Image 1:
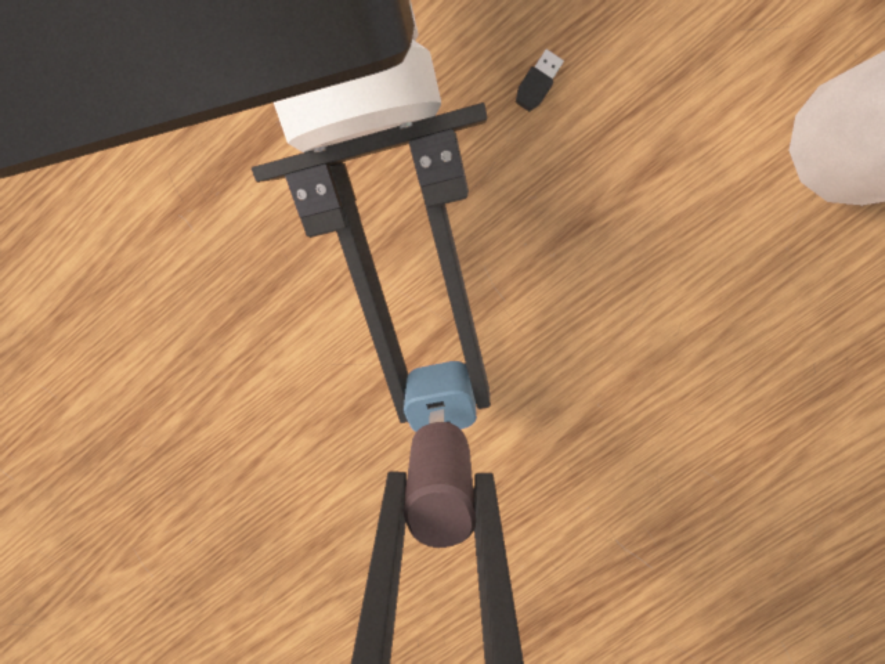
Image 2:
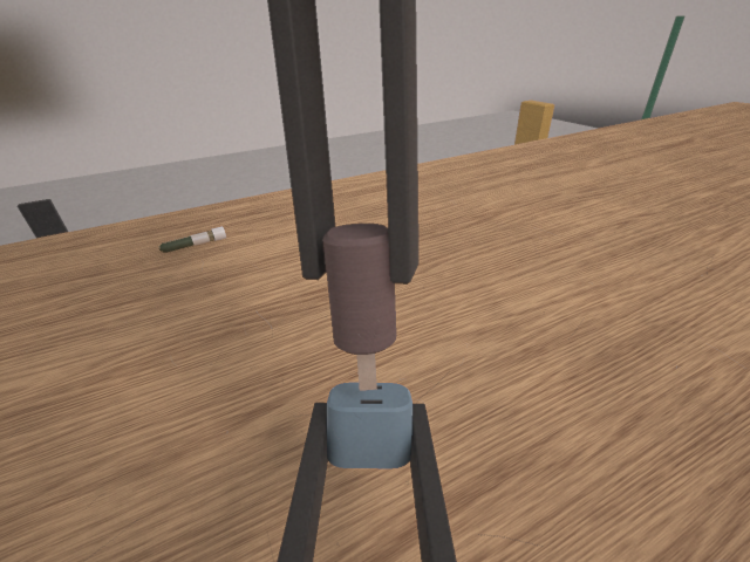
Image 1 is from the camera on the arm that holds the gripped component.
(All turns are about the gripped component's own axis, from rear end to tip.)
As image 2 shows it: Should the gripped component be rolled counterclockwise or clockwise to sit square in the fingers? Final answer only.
Clockwise
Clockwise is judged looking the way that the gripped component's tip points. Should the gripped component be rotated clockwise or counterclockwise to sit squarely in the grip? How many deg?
Clockwise, 17°
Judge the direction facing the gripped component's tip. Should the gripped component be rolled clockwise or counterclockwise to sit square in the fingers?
Counterclockwise
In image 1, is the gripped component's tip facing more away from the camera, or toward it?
Away
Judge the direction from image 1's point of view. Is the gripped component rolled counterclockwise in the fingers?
Yes
